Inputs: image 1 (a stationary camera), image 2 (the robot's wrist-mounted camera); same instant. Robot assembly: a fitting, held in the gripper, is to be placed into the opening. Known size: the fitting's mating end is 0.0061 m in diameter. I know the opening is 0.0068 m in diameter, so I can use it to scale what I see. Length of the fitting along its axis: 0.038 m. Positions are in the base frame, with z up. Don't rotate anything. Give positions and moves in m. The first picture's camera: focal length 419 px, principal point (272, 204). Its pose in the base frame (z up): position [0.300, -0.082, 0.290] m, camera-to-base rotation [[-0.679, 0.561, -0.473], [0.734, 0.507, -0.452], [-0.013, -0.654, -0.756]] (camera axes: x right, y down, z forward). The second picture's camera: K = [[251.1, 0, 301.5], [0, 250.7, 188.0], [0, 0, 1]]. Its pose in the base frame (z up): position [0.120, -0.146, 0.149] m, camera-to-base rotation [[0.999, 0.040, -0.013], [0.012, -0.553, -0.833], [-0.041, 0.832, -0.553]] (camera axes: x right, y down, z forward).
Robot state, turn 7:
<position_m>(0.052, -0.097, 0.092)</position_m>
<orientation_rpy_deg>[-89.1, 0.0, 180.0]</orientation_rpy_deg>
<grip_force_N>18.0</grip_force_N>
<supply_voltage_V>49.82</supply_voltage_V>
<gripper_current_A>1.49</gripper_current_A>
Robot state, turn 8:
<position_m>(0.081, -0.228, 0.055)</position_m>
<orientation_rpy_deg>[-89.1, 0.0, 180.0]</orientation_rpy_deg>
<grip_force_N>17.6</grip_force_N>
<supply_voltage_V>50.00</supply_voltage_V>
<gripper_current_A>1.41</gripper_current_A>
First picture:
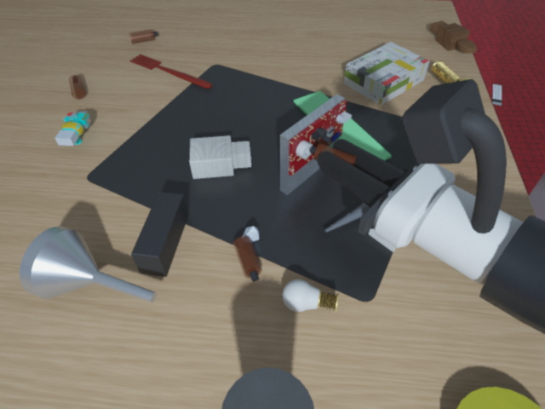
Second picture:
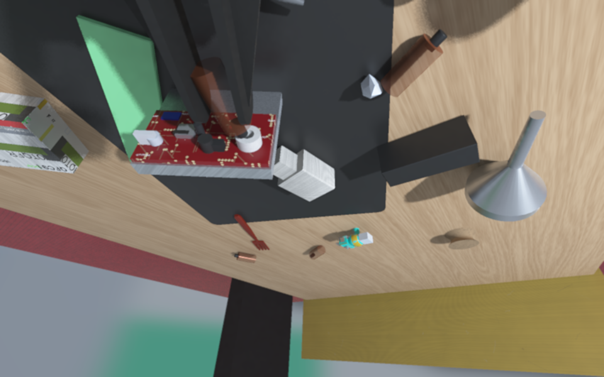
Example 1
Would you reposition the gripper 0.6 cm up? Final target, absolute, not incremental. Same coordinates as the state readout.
(0.081, -0.228, 0.061)
